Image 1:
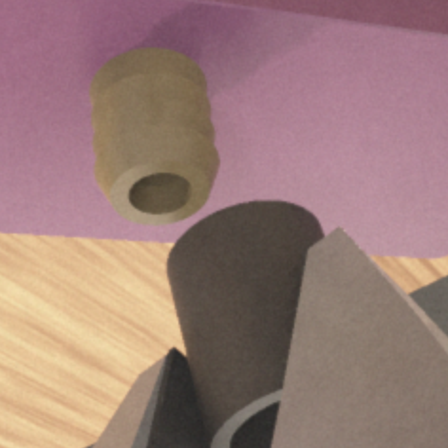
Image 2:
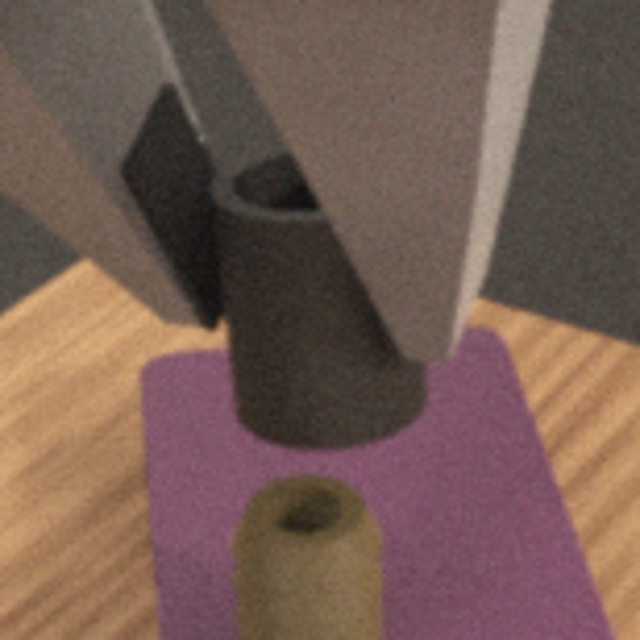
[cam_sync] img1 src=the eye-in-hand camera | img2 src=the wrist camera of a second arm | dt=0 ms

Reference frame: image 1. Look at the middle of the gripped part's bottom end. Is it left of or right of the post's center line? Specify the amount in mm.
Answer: Right, 9.9 mm

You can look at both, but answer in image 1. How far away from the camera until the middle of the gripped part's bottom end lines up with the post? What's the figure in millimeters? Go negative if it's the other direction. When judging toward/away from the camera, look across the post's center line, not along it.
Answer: -8.3

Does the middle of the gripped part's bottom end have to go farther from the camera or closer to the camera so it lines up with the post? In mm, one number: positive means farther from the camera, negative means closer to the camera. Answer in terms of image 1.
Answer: -8.3

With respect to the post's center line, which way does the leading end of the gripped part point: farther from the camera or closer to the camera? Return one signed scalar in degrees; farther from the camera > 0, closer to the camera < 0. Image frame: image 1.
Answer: 0

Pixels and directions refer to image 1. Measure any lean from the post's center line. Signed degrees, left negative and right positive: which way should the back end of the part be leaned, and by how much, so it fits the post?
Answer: -6°

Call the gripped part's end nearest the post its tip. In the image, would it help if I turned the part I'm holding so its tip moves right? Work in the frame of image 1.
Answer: Yes

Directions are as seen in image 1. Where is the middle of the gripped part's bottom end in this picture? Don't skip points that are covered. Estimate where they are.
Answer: (245, 252)

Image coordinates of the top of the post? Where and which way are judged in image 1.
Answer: (160, 193)

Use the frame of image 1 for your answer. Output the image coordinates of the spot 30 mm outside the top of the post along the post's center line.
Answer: (183, 399)

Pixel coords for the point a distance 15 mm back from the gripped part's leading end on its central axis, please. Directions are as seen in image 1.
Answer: (274, 346)

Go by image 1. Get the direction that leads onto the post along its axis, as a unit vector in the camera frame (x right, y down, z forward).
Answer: [-0.17, -0.72, 0.67]

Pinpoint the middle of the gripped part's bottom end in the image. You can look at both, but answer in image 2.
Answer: (331, 404)

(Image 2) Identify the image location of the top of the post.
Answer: (305, 510)

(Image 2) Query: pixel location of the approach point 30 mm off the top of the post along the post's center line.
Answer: (294, 267)

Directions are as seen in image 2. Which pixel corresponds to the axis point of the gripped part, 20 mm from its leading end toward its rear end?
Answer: (318, 238)

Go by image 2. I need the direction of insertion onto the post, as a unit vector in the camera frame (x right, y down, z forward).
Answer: [0.05, 0.78, 0.62]

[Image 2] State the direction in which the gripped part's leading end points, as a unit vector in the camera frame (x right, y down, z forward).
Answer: [0.09, 0.84, 0.54]

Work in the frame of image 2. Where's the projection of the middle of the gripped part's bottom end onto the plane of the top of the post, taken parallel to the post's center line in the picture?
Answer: (332, 442)

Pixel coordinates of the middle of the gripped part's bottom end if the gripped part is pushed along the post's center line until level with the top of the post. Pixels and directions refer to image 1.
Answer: (239, 221)
